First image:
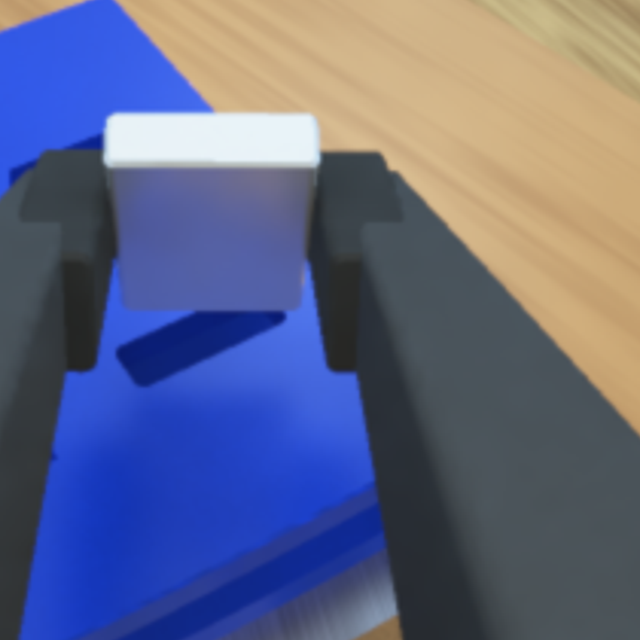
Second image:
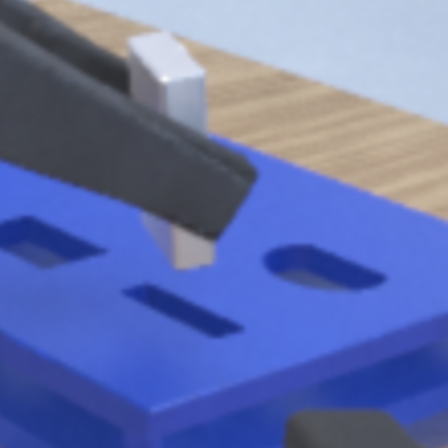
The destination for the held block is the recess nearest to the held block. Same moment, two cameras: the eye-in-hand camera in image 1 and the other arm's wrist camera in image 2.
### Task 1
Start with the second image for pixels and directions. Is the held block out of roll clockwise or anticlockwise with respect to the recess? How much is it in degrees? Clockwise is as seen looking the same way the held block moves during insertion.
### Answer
31° clockwise
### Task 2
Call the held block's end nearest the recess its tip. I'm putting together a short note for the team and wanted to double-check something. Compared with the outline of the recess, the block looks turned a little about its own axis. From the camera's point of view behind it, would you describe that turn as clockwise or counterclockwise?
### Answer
Clockwise
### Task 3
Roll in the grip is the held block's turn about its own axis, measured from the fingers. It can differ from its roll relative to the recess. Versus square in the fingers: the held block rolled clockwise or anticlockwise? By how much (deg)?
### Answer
0°
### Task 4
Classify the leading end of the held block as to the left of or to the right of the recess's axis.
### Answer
left
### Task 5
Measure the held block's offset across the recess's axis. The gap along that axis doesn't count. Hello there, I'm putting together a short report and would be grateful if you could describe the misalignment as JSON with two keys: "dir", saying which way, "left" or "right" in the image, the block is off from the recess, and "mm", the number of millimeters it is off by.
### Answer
{"dir": "left", "mm": 1.6}
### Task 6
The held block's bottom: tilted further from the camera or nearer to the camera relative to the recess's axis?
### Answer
further
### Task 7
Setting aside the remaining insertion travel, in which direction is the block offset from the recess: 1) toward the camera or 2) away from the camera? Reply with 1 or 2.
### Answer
1
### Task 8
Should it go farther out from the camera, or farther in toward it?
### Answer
Farther out from the camera, 1.6 mm.
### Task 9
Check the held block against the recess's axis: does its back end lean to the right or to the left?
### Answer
left
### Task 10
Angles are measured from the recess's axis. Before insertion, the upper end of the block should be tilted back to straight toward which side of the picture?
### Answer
Right
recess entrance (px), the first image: [201, 334]
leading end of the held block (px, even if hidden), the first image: [211, 287]
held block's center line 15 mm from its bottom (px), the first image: [211, 207]
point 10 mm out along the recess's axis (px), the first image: [200, 274]
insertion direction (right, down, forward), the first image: [0.00, 0.70, 0.72]
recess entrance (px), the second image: [181, 310]
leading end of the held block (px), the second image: [177, 242]
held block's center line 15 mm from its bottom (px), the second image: [170, 135]
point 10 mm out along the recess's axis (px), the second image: [190, 241]
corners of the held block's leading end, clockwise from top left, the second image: [144, 222], [179, 215], [213, 264], [176, 271]
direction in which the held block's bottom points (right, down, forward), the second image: [0.16, 0.85, 0.50]
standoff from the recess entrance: 1.02 cm
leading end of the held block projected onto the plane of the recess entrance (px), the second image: [168, 313]
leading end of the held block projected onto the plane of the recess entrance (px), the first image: [211, 349]
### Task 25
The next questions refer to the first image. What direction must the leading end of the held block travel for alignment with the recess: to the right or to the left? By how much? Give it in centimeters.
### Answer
0.11 cm left
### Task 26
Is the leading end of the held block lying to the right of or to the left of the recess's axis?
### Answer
right
